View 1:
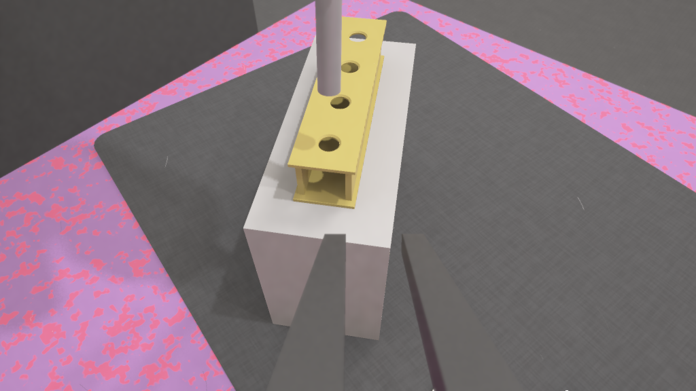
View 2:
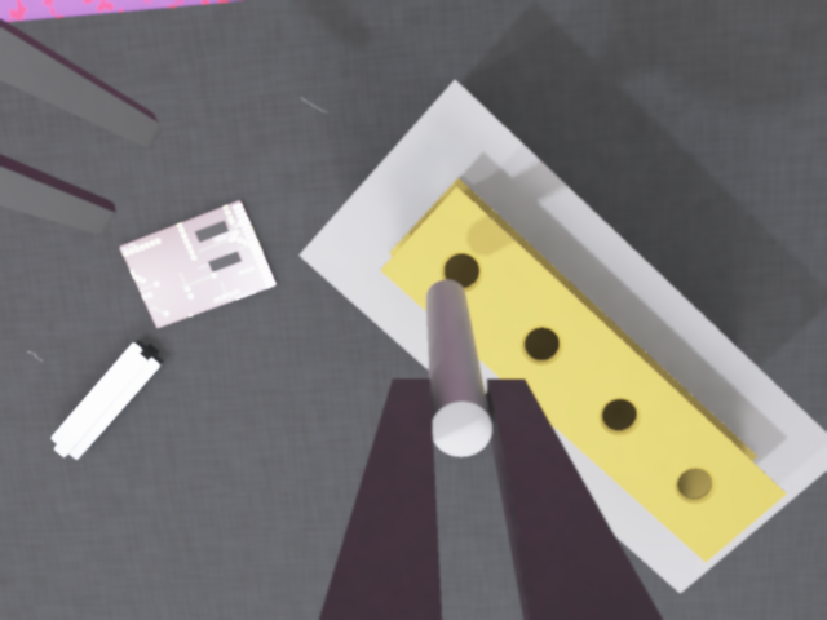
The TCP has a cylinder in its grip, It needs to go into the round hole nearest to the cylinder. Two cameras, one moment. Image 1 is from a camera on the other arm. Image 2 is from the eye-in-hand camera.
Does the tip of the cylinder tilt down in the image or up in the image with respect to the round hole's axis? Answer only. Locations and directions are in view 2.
Up
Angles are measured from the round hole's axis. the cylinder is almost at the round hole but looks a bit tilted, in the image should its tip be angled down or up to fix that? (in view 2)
its tip should be angled down.
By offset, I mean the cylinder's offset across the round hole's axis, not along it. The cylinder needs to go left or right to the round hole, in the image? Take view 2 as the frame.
Right
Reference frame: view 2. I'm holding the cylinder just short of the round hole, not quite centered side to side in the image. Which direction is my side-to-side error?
Leftward.
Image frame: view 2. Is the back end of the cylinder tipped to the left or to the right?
right
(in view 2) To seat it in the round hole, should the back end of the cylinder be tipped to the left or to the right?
left
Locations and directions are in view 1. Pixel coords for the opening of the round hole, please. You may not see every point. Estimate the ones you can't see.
(328, 142)
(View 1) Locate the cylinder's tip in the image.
(329, 89)
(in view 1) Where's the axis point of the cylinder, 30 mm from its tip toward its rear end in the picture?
(328, 17)
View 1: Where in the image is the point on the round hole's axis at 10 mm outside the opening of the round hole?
(328, 126)
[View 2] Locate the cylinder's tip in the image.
(446, 299)
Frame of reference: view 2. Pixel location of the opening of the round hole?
(461, 271)
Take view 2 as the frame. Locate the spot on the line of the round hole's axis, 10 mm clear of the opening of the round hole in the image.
(461, 279)
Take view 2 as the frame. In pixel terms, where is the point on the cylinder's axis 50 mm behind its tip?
(456, 390)
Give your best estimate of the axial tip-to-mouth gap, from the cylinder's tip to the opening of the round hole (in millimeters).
32.5 mm
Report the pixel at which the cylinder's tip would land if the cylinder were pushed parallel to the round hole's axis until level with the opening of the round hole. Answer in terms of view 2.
(449, 269)
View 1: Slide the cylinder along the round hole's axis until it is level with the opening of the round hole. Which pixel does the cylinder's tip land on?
(331, 147)
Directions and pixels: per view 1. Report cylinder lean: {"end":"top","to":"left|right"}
{"end":"top","to":"right"}
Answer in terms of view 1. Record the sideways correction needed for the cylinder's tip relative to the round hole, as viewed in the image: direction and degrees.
Right, 2°
